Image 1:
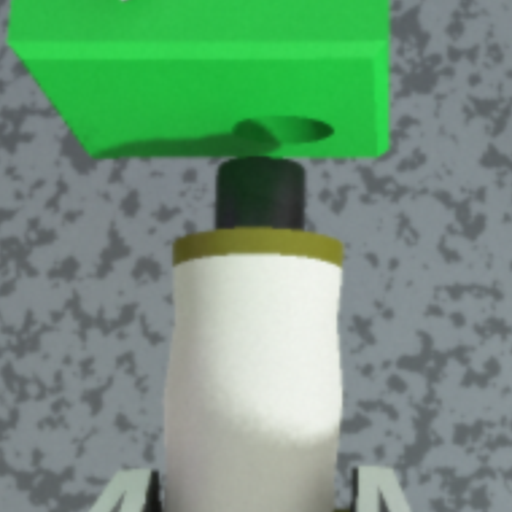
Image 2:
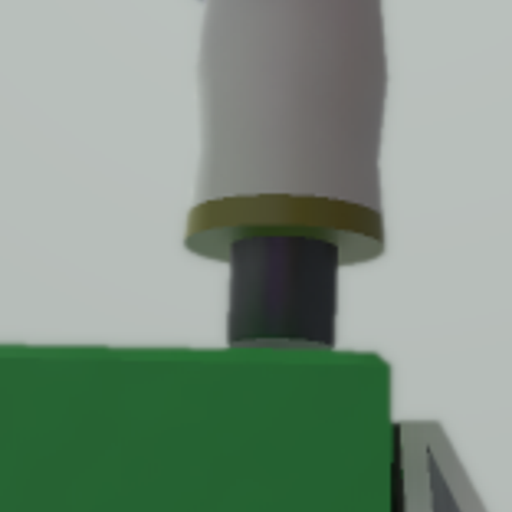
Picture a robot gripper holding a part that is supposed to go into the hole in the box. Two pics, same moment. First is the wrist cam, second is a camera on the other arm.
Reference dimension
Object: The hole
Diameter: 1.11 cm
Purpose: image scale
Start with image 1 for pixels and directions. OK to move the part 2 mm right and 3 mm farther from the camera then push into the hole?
No. That move goes the wrong way. Move the part 2 mm right and 3 mm closer to the camera. Then slide it straight in.
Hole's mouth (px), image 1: [282, 130]
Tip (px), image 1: [261, 167]
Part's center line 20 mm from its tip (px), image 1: [255, 356]
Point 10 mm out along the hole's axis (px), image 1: [280, 222]
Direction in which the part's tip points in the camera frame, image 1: [-0.01, -0.92, 0.39]
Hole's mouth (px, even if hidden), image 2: [249, 391]
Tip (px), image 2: [280, 347]
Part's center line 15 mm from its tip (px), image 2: [287, 176]
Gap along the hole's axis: 3 mm
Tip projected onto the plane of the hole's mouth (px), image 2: [279, 388]
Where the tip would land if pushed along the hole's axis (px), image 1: [262, 137]
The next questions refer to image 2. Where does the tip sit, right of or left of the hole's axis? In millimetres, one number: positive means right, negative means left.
3
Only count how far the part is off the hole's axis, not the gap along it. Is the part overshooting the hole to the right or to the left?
right
